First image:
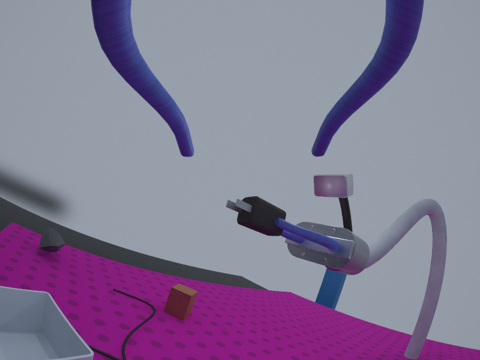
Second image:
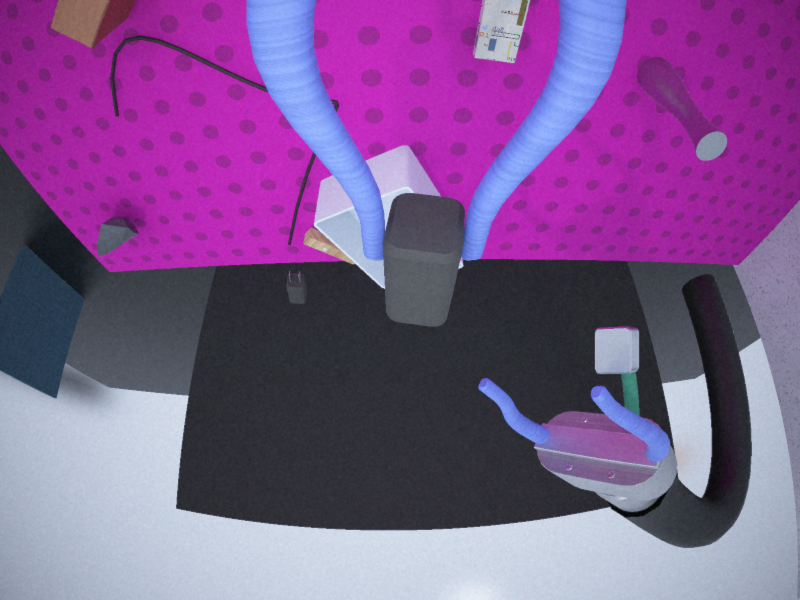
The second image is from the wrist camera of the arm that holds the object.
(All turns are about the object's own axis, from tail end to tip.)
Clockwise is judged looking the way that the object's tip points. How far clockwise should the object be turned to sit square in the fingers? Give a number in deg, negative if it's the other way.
-9.3
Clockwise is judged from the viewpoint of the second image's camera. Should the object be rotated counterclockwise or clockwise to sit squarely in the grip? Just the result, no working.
counterclockwise
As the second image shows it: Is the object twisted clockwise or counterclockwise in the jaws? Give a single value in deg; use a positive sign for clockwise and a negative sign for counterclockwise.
+9.3
